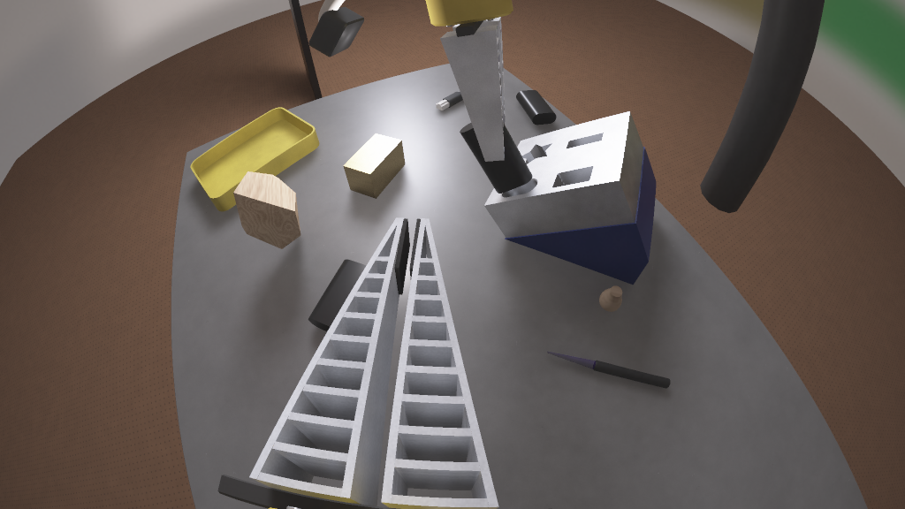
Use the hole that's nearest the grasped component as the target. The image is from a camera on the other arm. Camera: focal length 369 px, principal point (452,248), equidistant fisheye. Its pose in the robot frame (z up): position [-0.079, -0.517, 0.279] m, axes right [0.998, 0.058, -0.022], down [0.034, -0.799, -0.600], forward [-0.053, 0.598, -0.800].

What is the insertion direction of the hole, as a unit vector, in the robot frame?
[0.54, -0.22, -0.81]

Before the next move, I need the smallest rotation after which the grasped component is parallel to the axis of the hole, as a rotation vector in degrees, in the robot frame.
[1, -1, 1]

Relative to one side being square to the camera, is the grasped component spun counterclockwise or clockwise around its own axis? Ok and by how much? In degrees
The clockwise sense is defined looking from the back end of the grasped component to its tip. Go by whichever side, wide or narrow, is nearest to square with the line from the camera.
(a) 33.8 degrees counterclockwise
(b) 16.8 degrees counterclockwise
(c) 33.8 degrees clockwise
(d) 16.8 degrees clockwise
d

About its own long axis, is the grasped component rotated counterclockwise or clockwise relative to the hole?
Counterclockwise

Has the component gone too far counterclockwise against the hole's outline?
Yes

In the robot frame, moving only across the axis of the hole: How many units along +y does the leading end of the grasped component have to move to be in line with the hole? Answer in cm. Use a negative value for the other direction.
0.04

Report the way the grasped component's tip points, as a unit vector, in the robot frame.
[0.52, -0.25, -0.82]
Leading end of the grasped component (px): (514,183)
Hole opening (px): (518,188)
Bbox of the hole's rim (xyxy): [501, 179, 536, 196]
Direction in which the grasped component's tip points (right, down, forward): [0.52, 0.71, 0.48]
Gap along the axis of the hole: 0.60 cm
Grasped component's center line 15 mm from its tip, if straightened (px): (506,170)
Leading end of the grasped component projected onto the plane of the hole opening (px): (517,188)
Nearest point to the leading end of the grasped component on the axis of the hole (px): (515,182)
